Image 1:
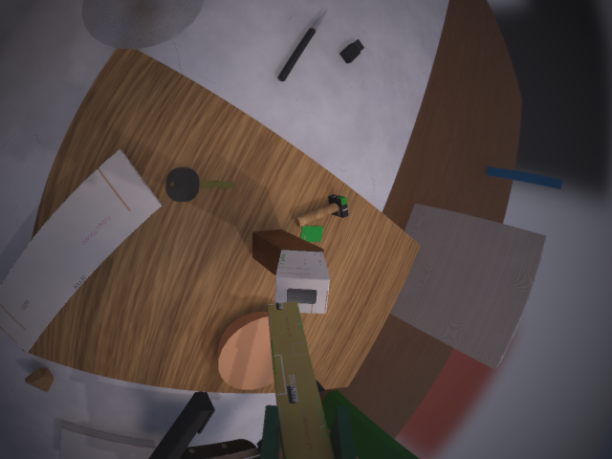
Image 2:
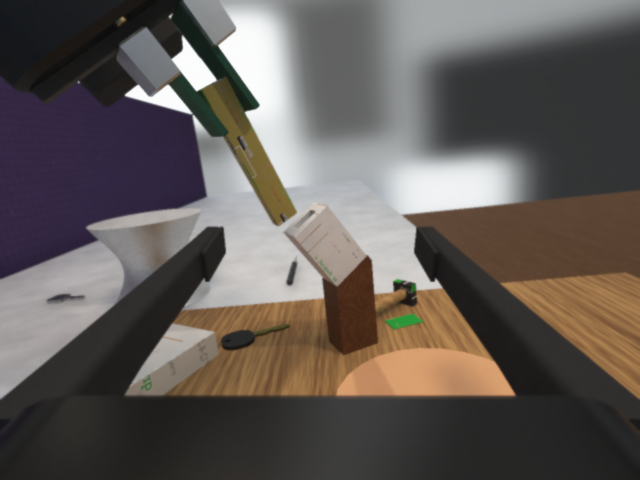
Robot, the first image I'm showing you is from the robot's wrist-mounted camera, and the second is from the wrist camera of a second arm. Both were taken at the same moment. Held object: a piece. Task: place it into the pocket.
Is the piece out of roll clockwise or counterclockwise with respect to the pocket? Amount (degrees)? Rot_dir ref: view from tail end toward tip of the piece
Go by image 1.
counterclockwise, 2 degrees
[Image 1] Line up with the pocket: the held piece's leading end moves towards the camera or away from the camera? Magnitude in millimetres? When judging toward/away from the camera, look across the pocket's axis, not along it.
towards, 2.3 mm
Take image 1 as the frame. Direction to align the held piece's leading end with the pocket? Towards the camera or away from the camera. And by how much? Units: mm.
towards, 2.3 mm
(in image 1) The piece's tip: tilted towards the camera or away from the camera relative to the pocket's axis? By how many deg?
towards, 10 degrees
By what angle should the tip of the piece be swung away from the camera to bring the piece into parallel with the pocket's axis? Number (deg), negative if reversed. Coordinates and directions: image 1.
+10
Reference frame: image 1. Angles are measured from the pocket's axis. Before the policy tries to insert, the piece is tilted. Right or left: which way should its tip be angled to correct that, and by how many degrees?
Right, 9 degrees
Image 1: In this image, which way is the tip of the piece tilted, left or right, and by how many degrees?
Left, 9 degrees
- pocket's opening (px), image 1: [301, 296]
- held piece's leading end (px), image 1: [282, 308]
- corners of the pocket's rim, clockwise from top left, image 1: [286, 288], [317, 289], [315, 304], [286, 302]
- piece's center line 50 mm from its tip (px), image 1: [296, 392]
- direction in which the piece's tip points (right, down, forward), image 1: [-0.15, -0.41, 0.90]
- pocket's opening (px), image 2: [304, 218]
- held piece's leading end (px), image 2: [285, 218]
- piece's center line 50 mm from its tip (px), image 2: [245, 145]
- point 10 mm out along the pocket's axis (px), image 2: [294, 207]
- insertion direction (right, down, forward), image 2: [0.58, 0.70, 0.40]
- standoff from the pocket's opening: 9.8 mm
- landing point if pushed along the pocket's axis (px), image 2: [295, 229]
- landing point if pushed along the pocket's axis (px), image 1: [283, 298]
